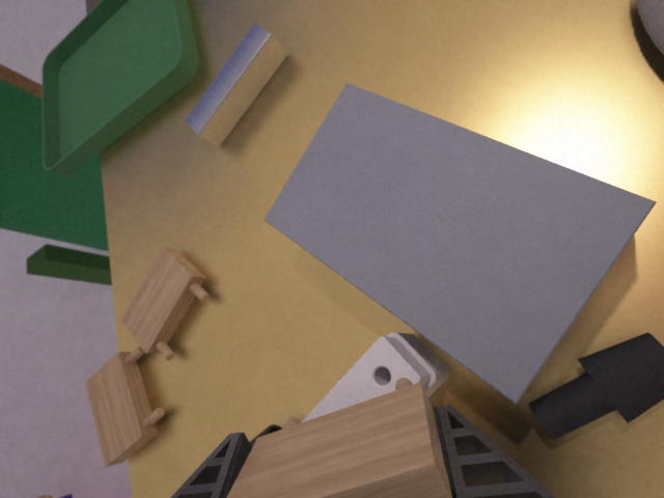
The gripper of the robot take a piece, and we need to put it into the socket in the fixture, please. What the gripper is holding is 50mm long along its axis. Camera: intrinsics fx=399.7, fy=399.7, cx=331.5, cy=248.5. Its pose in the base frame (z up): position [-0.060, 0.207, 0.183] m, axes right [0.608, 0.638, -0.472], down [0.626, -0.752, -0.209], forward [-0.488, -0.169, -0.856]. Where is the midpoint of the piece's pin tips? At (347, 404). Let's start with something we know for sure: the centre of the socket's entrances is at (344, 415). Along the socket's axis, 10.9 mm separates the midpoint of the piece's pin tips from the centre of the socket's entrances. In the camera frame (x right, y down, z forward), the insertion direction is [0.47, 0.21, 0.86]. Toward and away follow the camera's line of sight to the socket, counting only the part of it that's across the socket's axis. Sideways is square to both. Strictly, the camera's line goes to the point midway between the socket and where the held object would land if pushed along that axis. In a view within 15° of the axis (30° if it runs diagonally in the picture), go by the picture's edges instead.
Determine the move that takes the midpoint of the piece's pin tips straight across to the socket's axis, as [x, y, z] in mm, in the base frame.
[-0.3, -8.6, 0.0]
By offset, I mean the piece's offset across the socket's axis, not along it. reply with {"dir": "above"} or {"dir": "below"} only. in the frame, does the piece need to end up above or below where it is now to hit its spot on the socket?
{"dir": "below"}
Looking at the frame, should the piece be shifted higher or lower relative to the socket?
Lower
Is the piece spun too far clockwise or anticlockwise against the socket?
clockwise
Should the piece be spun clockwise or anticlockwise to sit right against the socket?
anticlockwise
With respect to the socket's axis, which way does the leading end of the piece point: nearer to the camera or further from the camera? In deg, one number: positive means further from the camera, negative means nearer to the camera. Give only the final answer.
12
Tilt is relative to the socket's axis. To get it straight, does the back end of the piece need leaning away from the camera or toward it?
Away from the camera
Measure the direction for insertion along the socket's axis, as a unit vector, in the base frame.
[0.00, 0.00, -1.00]
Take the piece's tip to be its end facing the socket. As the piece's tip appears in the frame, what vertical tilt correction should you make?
Tip tilted down
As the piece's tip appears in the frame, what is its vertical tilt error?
Tip tilted up
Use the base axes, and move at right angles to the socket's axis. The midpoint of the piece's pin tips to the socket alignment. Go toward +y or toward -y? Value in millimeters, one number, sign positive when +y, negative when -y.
-8.6
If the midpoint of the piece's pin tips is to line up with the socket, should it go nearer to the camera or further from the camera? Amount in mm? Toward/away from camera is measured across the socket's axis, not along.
Further, 7.9 mm
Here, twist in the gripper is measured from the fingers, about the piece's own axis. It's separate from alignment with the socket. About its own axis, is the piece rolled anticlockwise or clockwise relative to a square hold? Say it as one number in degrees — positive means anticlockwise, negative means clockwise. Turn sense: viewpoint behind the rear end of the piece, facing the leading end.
11
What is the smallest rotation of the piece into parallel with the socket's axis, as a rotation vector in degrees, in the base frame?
[-2, -29, 0]
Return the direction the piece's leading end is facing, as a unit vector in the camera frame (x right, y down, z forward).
[0.14, -0.15, 0.98]
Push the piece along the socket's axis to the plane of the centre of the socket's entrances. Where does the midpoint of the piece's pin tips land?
(359, 400)
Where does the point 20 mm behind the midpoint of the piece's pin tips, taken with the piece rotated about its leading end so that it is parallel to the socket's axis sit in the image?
(318, 412)
